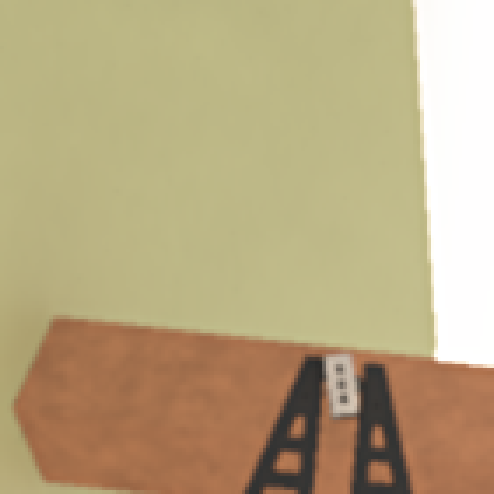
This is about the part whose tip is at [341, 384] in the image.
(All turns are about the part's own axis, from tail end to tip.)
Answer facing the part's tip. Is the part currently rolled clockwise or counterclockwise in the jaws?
counterclockwise
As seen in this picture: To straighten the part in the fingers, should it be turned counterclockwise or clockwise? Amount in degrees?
clockwise, 13°
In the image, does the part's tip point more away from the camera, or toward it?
toward
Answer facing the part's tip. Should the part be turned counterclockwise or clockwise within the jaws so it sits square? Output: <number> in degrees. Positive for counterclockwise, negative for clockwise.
-13
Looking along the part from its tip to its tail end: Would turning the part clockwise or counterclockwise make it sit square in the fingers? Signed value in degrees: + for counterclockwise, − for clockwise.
-13
